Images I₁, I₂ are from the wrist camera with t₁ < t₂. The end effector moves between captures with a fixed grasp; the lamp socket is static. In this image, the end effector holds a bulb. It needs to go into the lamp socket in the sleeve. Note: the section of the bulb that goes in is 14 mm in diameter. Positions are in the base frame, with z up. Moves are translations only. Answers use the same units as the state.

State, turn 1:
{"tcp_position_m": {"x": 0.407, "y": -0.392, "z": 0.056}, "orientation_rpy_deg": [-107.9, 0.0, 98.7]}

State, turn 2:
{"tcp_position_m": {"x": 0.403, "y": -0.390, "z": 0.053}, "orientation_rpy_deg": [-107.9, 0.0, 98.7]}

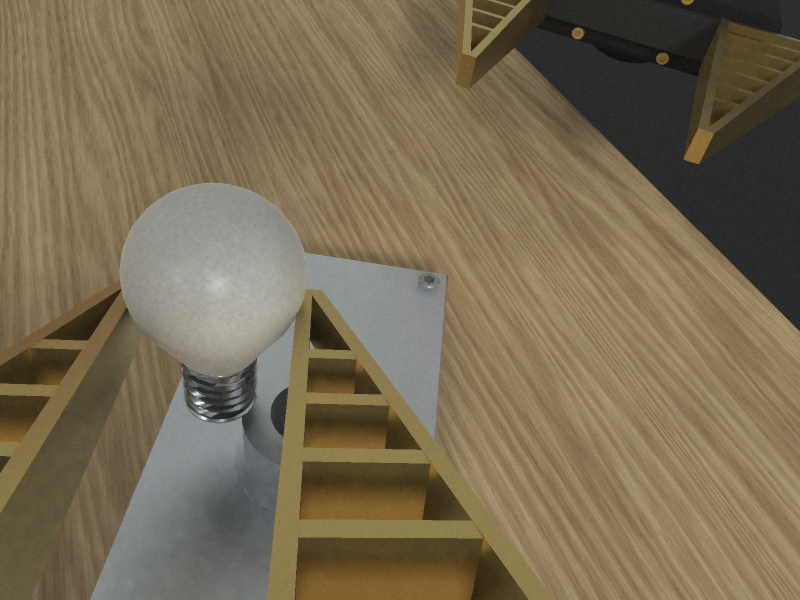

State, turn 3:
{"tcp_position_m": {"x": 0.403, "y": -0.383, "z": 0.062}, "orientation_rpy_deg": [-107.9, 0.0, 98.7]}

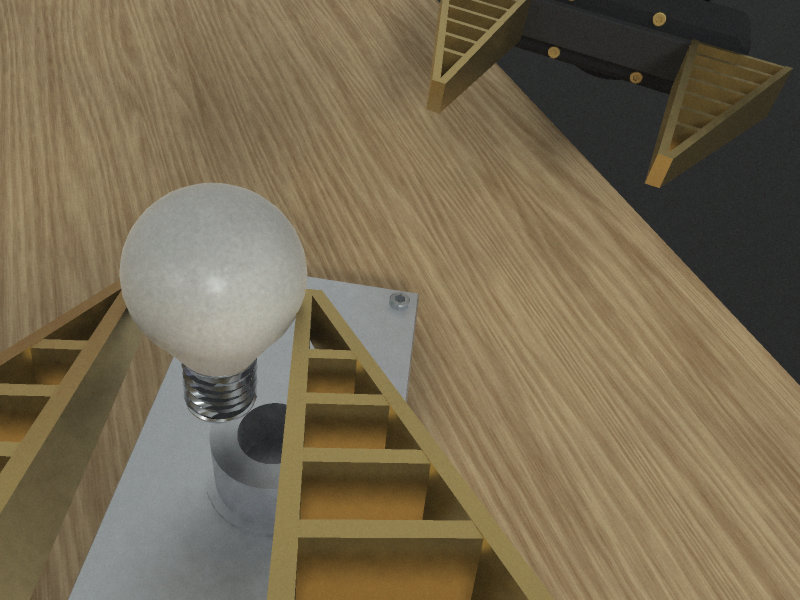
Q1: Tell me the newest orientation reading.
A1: [-107.9, 0.0, 98.7]
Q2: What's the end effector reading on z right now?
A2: 0.062
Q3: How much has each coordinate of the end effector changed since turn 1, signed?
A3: {"x": -0.004, "y": 0.009, "z": 0.006}
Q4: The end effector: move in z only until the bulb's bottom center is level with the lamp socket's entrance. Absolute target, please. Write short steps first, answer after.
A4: Now at {"x": 0.403, "y": -0.383, "z": 0.062}
Move by {"x": 0.000, "y": 0.000, "z": -0.012}
x: 0.403 + 0.000 = 0.403
y: -0.383 + 0.000 = -0.383
z: 0.062 - 0.012 = 0.050
Answer: {"x": 0.403, "y": -0.383, "z": 0.050}
